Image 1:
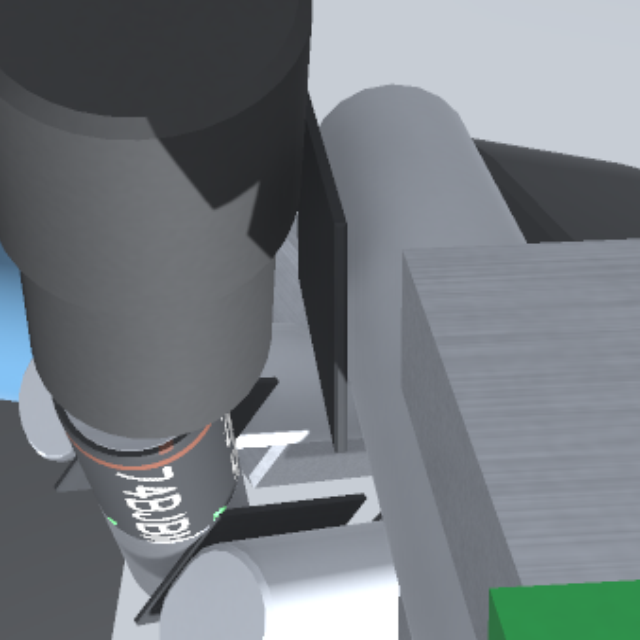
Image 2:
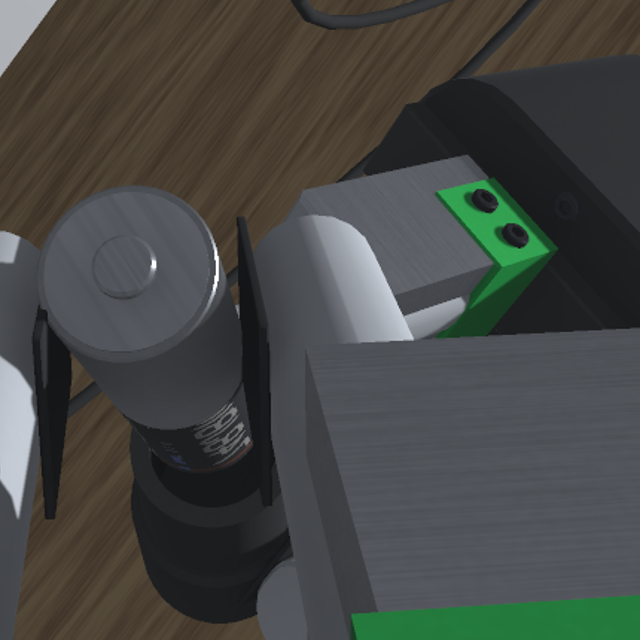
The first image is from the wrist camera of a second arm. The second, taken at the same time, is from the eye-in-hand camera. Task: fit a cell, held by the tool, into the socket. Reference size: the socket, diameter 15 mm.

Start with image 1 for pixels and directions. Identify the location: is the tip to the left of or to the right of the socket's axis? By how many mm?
left, 1.6 mm
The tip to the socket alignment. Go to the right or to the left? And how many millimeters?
right, 1.6 mm
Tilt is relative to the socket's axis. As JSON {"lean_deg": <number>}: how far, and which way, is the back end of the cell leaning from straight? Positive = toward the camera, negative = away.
{"lean_deg": -9}
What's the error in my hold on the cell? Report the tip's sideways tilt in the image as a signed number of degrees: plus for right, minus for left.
-6°
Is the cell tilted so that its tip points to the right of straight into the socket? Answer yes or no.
no
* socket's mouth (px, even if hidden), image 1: (151, 328)
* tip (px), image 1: (134, 374)
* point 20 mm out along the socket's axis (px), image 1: (156, 448)
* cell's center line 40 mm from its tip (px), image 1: (181, 514)
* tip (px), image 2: (202, 409)
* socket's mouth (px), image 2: (213, 443)
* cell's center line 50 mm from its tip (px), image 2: (125, 269)
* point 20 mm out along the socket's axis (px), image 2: (207, 375)
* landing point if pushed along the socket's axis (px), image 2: (204, 433)
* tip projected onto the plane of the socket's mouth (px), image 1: (131, 327)
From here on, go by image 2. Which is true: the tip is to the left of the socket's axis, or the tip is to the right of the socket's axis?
left
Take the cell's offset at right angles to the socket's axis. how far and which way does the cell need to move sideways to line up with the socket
0.9 mm right
